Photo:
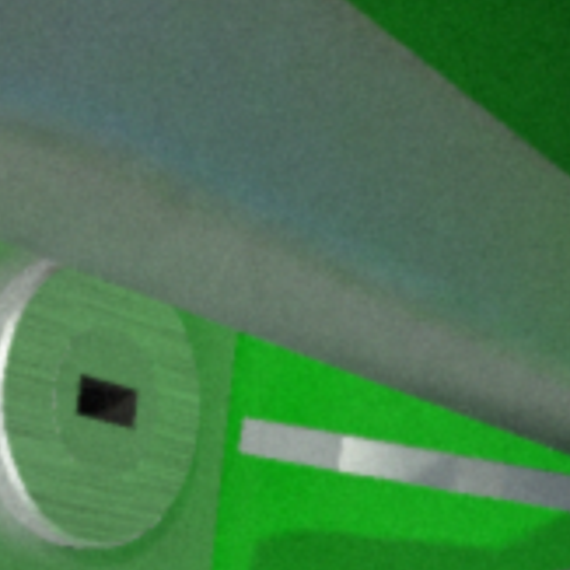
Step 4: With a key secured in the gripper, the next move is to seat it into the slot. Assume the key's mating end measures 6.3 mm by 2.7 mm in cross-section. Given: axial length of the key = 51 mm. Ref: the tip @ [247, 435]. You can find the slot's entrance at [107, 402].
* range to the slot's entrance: 18.7 cm
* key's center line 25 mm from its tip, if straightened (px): [534, 448]
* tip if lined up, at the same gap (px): [258, 408]
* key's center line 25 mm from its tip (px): [548, 489]
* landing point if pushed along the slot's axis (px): [95, 428]
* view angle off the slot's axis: 51°
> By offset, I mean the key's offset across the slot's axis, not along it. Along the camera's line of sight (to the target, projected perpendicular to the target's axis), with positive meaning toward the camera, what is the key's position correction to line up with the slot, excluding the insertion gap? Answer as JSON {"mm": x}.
{"mm": -1}
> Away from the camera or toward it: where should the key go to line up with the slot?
Away from it
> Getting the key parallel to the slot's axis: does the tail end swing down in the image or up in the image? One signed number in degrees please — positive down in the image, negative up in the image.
-7
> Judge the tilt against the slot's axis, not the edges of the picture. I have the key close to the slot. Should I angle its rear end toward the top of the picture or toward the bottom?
Top
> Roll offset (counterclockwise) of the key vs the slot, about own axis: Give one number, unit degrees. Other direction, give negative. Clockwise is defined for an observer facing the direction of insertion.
6
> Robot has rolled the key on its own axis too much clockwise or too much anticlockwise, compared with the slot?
anticlockwise
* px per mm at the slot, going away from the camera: 8.6
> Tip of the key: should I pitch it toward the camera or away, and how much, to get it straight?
Away, 7°
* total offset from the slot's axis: 3 mm
